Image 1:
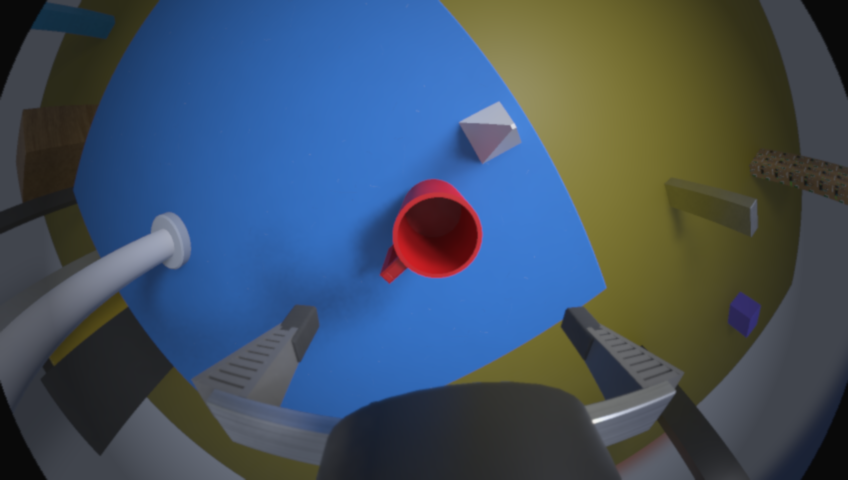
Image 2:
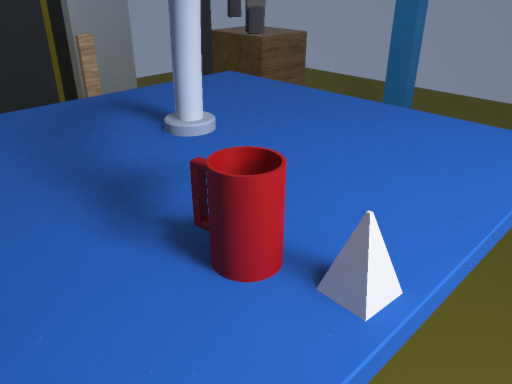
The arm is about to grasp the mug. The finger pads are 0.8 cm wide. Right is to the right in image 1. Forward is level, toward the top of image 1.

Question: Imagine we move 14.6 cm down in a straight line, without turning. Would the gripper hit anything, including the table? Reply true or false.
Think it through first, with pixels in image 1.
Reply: Path of the gripper's tip: [444, 322] to [432, 226]
Height above the table: 21.3 cm to 6.7 cm
Nothing is in the way.
Answer: false
